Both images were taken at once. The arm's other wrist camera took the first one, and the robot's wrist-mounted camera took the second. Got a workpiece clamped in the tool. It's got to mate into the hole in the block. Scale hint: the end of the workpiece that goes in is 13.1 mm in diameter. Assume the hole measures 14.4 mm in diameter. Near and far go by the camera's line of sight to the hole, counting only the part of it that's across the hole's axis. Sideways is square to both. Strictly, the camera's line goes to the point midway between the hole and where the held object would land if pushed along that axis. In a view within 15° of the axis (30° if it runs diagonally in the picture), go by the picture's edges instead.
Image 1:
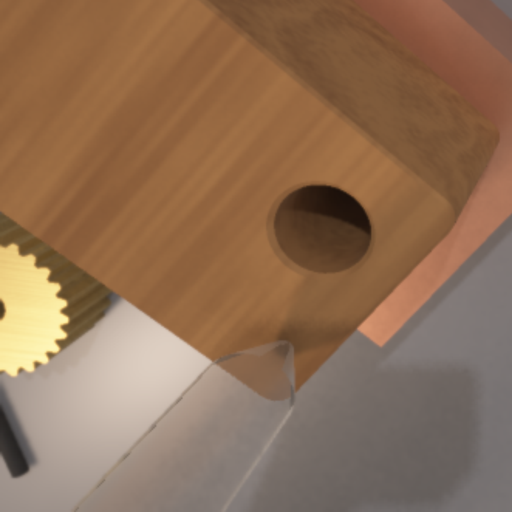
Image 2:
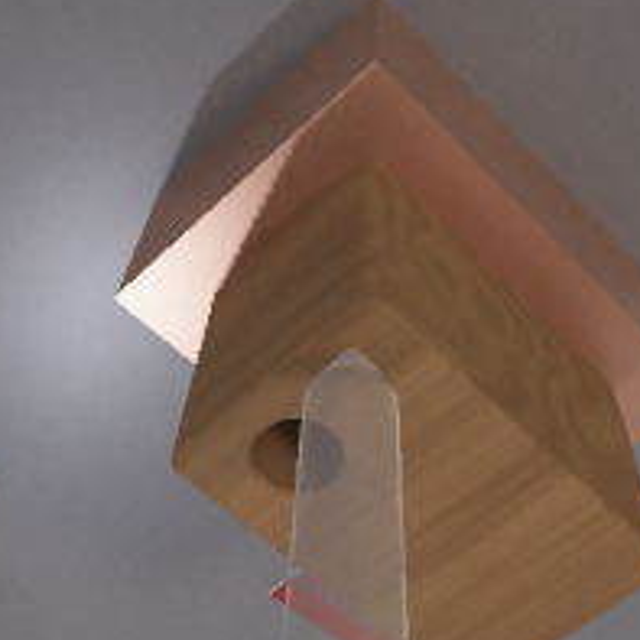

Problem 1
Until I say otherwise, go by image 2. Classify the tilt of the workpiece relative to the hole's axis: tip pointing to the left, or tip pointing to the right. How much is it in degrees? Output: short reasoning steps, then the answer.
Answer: Tip at [351, 357]
50 mm back along its center line: [345, 614]
If it were straight, that would be at [340, 616]
The difference has a component of 5.2 px to the right
At about 9.29 px/mm, that's 5.2 / 9.29 = 0.6 mm
Its tail end leans asin(0.6 / 50) = 1° that way, so its tip points to the left
So: 1° left
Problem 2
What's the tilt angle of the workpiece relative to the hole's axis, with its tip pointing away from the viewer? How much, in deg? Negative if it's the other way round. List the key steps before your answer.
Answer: Tip at [351, 357]
50 mm back along its center line: [345, 614]
If it were straight, that would be at [340, 616]
The difference has a component of 3.0 px toward the viewer
At about 6.76 px/mm, that's 3.0 / 6.76 = 0.4 mm
Its tail end leans asin(0.4 / 50) = 0° that way
So: 0
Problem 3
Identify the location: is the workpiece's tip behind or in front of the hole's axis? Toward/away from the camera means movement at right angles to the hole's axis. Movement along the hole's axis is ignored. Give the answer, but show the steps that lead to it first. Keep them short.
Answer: Image 2: tip at [351, 357], hole at [297, 459]
Image 1: tip at [283, 349], hole at [321, 231]
Let g be the gap along the axis, d the offset away from image 2's camera, and s the offset to the right in image 2
s ≈ 6.9 mm
In image 2 it looks -15.4 mm out along the axis: 0.63 g + 0.78 d - 0.02 s = -15.4
In image 1 it looks 16.7 mm out along the axis: 0.49 g - 0.63 d + 0.6 s = 16.7
Solving: g = 0.2 mm, d = -19.8 mm
So: In front
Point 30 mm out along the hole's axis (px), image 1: [219, 333]
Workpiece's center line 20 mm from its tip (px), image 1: [216, 432]
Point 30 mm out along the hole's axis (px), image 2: [282, 604]
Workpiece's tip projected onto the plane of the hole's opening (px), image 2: [352, 356]
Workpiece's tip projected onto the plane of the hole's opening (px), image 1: [283, 348]
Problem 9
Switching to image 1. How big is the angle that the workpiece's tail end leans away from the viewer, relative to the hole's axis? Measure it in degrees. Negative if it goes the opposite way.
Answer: 1
